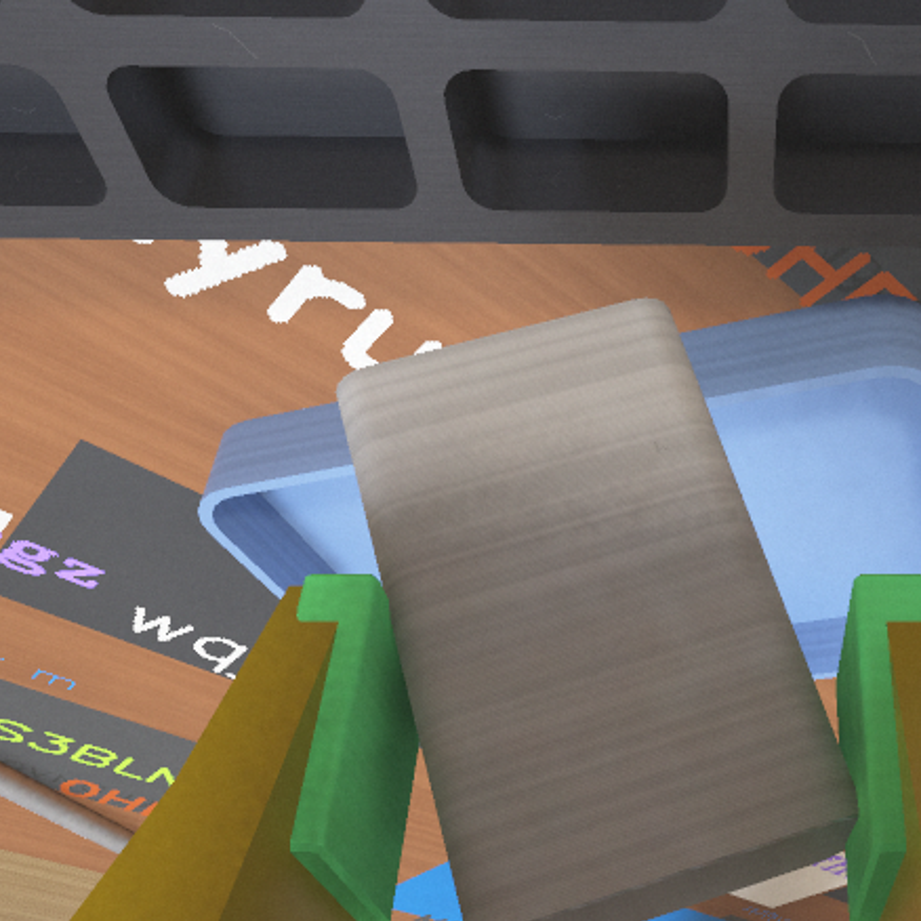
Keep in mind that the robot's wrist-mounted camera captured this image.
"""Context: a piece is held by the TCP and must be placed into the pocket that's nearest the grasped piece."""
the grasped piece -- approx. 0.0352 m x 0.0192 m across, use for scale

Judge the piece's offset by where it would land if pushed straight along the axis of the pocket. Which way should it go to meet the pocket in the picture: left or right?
Right
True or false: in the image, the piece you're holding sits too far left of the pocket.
True
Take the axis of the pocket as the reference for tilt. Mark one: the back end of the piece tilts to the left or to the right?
right
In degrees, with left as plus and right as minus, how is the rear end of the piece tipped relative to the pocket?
-20.6°
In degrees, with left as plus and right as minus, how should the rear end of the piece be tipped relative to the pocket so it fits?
+20.6°
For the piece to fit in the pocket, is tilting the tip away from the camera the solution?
Yes
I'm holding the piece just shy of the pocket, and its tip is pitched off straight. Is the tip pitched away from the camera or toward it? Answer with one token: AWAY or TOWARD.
TOWARD
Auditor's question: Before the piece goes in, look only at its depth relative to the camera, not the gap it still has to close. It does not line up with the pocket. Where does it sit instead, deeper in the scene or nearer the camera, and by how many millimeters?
Nearer the camera, 0.8 mm
